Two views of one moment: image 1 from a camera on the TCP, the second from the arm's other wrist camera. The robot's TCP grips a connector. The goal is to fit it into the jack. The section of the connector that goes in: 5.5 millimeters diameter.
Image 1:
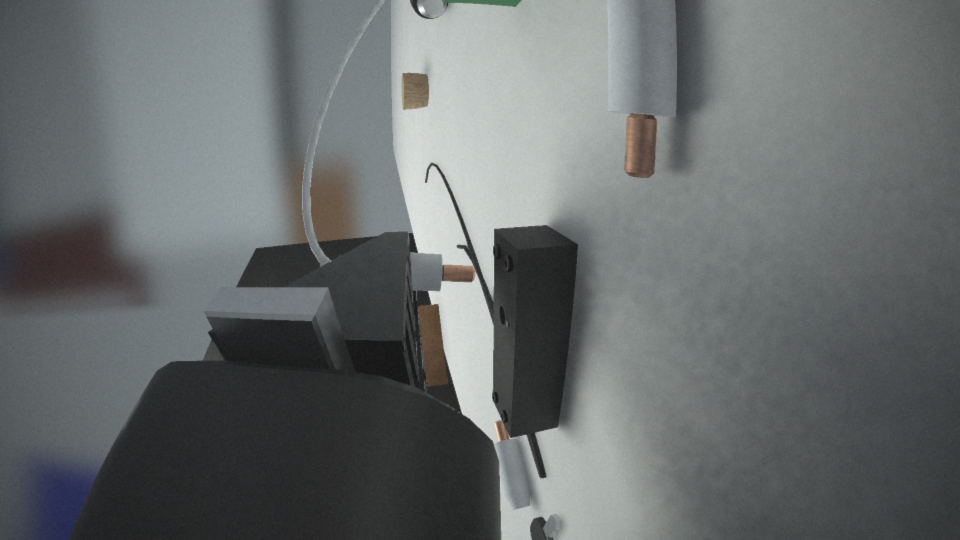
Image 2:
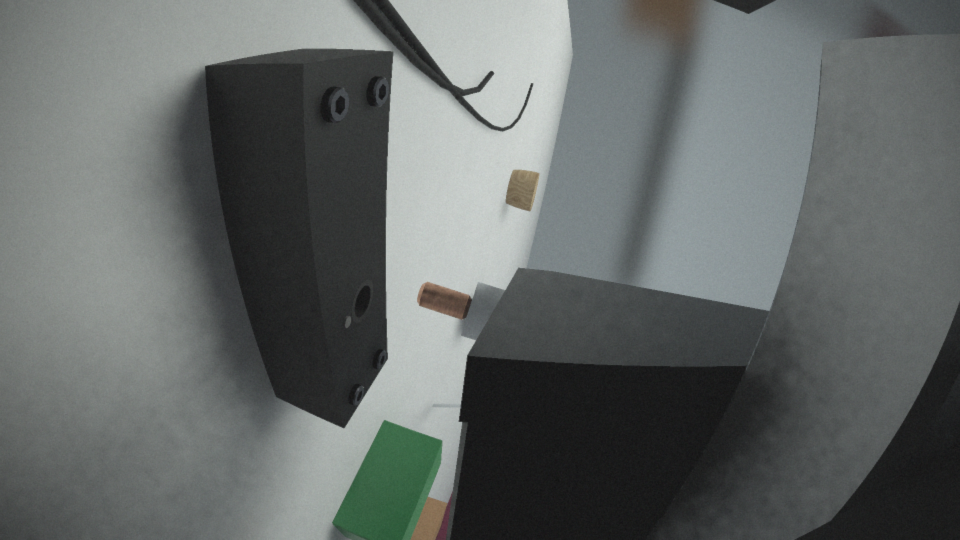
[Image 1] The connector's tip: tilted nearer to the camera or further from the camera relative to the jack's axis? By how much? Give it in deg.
2° nearer
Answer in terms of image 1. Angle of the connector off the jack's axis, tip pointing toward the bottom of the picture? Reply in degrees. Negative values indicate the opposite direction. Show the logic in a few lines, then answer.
Tip at (474, 274)
20 mm back along its center line: (412, 271)
If it were straight, that would be at (412, 280)
The difference has a component of 9.1 px toward the top of the picture
At about 3.14 px/mm, that's 9.1 / 3.14 = 2.9 mm
Its back end leans asin(2.9 / 20) = 8° that way, so its tip points toward the bottom of the picture
=> 8
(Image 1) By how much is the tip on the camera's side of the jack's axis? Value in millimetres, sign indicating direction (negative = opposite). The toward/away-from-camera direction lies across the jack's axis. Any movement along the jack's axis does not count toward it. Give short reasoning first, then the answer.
Image 1: tip at (474, 274), jack at (502, 315)
Image 2: tip at (419, 292), jack at (362, 301)
Let g be the gap along the axis, d the offset away from image 1's camera, and s the offset downward in image 1
s ≈ -13.8 mm
In image 1 it looks 7.3 mm out along the axis: 0.96 g + 0.27 d + 0.02 s = 7.3
In image 2 it looks -5.5 mm across the axis (down is positive): -0.94 d - 0.35 s = -5.5
Solving: g = 4.8 mm, d = 11.0 mm
=> -11.0
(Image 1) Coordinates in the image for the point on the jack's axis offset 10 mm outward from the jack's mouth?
(469, 319)
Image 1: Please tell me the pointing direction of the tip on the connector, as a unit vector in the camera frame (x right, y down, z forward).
[0.98, 0.05, 0.17]
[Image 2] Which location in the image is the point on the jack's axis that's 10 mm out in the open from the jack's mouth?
(415, 318)
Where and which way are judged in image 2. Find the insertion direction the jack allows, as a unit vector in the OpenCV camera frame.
[-0.95, -0.25, 0.17]
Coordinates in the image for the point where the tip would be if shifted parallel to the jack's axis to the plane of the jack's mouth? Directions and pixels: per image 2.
(399, 286)
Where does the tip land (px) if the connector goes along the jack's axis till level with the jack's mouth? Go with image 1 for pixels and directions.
(488, 272)
